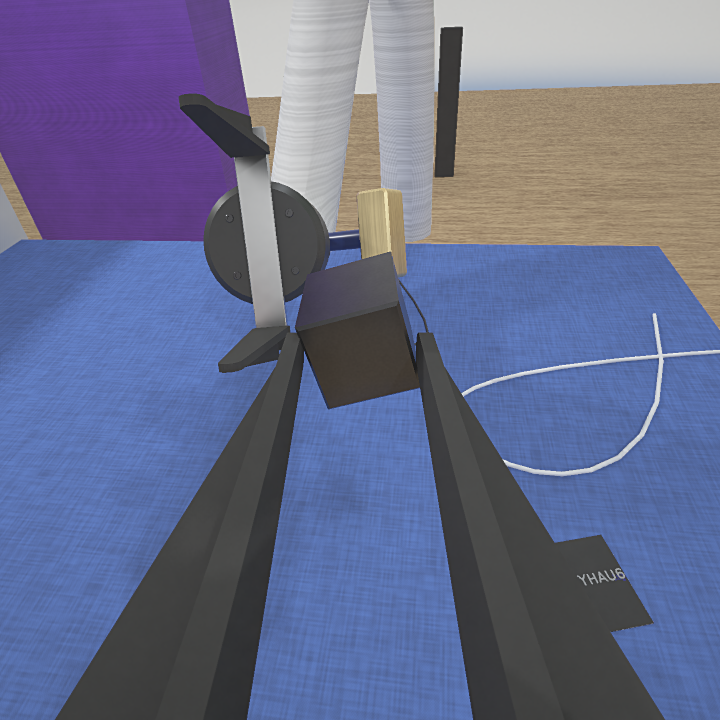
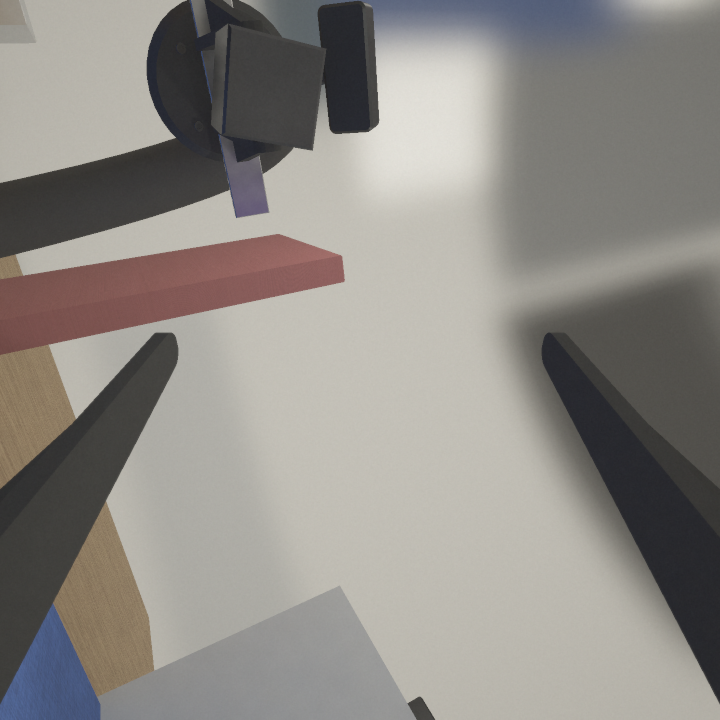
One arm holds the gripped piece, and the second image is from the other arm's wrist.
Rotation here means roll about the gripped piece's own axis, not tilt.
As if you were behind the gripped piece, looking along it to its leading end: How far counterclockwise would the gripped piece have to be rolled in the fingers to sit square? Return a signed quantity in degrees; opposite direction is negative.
-16

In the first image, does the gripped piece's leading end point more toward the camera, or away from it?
Away
